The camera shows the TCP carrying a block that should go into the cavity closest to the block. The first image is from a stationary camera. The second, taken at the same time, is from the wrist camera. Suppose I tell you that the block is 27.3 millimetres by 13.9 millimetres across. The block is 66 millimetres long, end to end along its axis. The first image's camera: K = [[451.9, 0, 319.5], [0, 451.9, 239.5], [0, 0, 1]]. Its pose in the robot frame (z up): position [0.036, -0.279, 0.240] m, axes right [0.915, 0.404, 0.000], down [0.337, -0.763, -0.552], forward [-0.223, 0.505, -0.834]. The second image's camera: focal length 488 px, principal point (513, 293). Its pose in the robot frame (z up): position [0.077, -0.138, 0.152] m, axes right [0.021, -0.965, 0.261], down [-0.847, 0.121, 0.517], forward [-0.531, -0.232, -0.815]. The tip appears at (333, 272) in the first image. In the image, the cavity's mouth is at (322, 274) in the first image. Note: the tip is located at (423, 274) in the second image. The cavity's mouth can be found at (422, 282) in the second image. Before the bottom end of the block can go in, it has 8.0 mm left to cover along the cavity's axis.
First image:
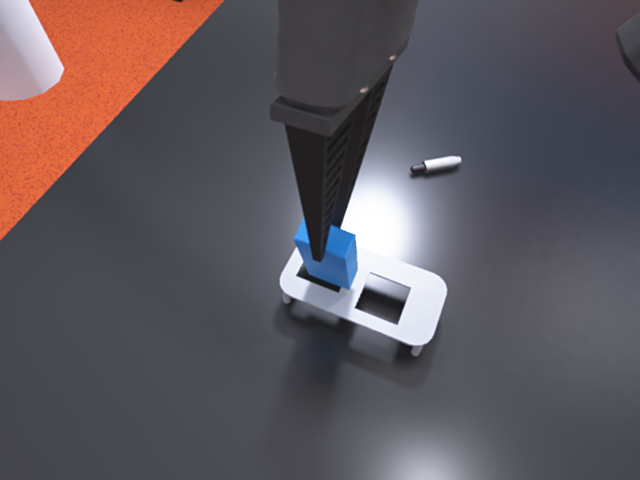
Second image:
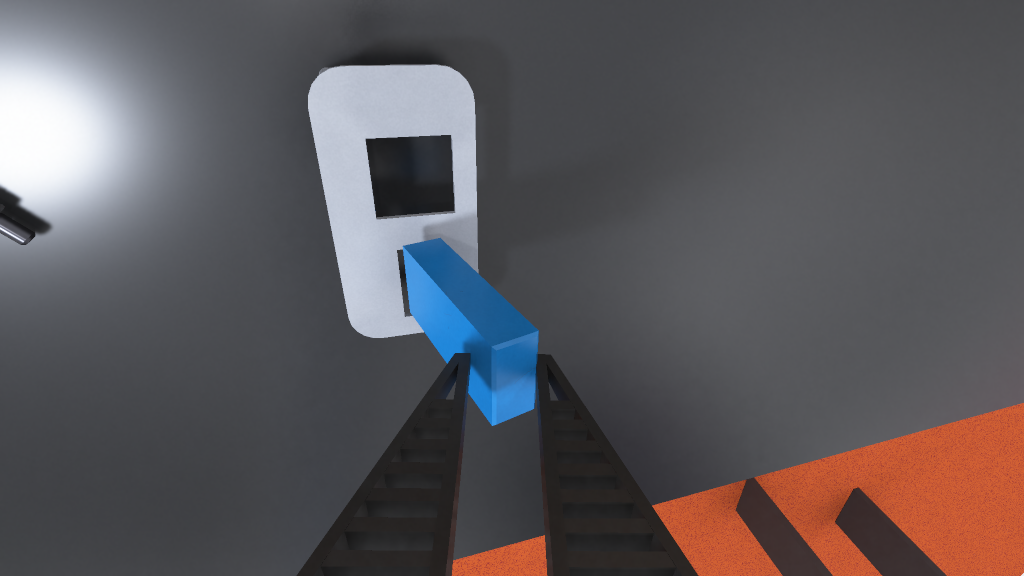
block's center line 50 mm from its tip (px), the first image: (327, 247)
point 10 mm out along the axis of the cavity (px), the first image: (322, 266)
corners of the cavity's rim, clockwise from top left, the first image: (306, 255), (348, 271), (338, 293), (295, 276)
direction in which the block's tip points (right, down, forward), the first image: [0.09, 0.33, 0.94]
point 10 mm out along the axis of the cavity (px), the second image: (425, 295)
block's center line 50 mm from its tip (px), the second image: (487, 348)
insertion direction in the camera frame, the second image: [-0.26, -0.52, 0.82]
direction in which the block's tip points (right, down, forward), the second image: [-0.50, -0.46, 0.73]
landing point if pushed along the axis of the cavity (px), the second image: (421, 264)
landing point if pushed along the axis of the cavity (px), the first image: (333, 278)
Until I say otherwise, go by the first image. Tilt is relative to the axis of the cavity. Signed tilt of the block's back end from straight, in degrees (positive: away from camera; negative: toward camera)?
-14.4°
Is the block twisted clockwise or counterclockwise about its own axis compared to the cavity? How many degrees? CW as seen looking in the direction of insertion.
0.0 degrees
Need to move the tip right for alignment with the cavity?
no
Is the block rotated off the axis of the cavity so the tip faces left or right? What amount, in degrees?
right, 4.8 degrees
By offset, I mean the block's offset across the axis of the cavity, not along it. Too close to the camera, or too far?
Too close.
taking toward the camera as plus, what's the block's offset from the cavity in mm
+3.1 mm
